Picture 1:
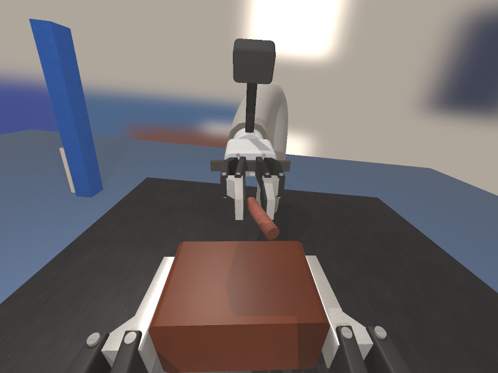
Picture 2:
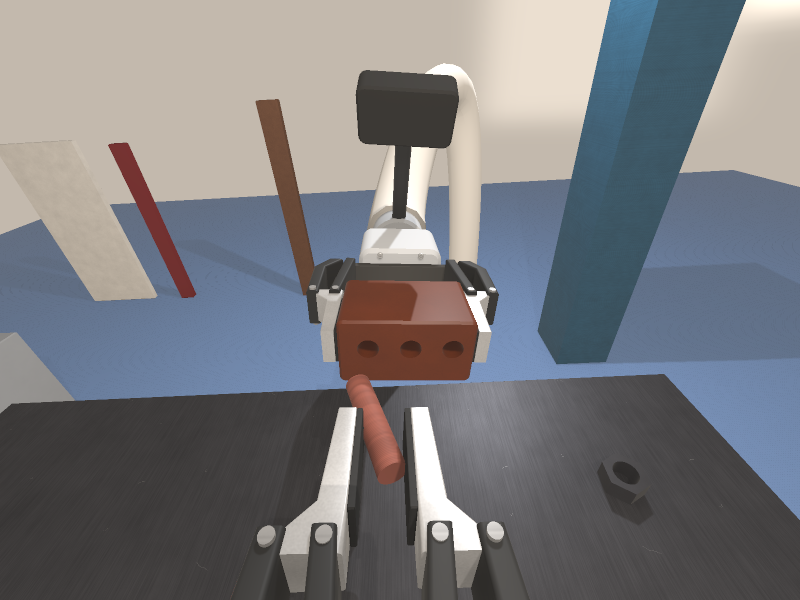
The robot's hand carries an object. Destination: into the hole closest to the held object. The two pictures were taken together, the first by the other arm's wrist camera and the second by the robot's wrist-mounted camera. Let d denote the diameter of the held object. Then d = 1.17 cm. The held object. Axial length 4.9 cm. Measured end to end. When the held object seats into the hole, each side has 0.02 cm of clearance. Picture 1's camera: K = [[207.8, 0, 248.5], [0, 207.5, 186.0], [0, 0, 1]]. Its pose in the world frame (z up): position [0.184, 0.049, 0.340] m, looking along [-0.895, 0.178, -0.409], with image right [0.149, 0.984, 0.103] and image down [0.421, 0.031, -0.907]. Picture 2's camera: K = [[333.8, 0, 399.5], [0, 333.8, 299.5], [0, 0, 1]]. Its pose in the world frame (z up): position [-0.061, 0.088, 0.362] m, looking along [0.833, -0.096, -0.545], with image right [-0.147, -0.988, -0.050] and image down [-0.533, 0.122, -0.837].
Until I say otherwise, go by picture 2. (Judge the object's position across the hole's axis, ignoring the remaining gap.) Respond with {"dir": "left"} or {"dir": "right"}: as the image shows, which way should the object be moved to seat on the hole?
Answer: {"dir": "right"}

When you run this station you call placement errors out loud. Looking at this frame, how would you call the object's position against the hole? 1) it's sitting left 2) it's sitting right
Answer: 1

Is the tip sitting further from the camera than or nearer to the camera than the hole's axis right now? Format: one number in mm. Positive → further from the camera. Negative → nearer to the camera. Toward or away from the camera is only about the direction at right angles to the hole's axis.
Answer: 1

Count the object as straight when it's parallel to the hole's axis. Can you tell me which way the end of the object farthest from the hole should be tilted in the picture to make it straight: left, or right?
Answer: Left

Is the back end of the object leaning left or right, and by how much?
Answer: Right, 19.3°
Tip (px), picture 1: (272, 233)
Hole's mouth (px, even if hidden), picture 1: (273, 259)
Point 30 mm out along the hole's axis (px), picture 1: (268, 230)
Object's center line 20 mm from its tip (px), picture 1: (262, 219)
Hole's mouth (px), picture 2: (368, 349)
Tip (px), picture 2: (357, 384)
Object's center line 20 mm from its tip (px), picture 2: (369, 414)
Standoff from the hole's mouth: 27 mm
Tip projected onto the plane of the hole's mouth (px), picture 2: (361, 350)
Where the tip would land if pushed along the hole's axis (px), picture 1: (278, 260)
